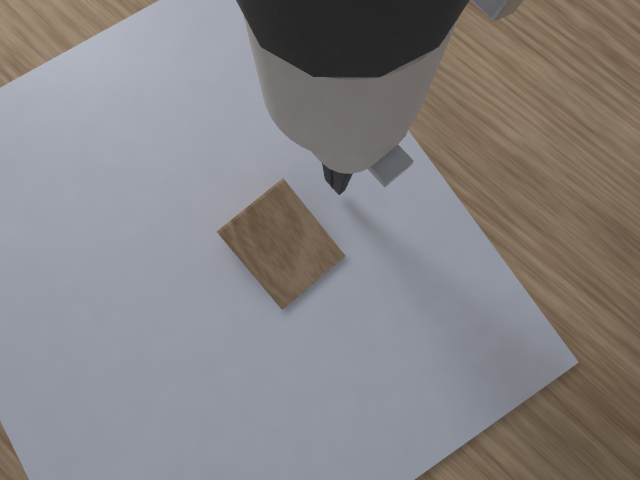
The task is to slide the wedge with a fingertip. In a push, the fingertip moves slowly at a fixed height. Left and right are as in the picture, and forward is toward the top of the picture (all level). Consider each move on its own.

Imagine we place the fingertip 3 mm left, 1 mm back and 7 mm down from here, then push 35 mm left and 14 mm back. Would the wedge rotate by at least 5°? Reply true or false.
true

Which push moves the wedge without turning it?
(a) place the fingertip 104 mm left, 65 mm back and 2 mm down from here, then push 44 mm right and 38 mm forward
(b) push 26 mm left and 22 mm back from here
(b)

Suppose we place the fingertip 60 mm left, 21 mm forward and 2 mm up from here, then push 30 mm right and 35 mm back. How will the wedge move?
It slides, and turns clockwise by about 25° (seen from above).

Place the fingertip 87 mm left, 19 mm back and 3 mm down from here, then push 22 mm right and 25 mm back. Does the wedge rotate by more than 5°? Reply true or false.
true

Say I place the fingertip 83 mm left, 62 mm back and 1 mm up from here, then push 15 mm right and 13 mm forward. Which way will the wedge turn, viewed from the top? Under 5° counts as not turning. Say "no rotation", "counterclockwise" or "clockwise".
no rotation

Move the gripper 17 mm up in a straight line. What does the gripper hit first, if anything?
Nothing

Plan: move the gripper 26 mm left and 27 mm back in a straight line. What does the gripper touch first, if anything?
The wedge

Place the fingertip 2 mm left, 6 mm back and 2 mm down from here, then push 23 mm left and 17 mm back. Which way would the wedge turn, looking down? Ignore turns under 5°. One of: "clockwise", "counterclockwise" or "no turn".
no turn

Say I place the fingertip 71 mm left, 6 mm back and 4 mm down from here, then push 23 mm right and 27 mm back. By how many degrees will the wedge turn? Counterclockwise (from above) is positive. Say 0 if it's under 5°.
0

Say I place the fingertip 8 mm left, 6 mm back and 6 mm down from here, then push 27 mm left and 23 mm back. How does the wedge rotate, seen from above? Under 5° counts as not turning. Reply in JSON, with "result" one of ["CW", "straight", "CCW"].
{"result": "straight"}

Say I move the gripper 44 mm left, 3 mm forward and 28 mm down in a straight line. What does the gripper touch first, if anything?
The table

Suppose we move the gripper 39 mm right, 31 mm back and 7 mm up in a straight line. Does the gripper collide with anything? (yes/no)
no
